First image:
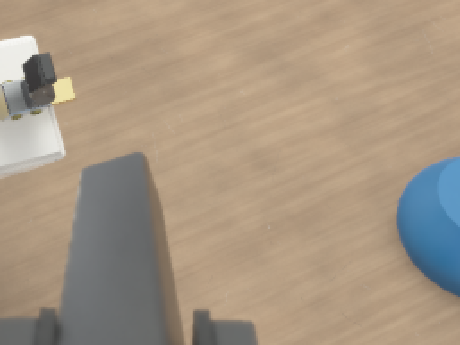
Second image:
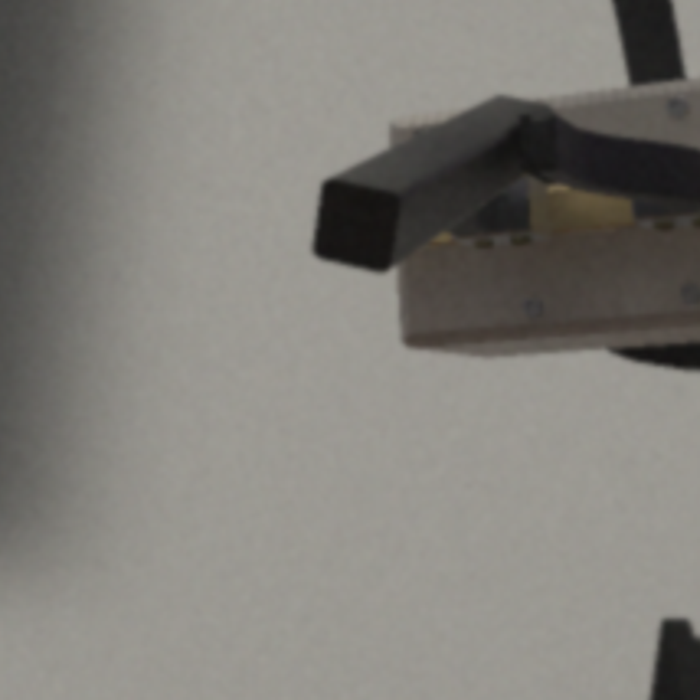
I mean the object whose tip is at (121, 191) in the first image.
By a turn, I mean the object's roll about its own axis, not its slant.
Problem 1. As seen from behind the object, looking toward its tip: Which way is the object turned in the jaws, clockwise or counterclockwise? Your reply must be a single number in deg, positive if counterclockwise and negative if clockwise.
18
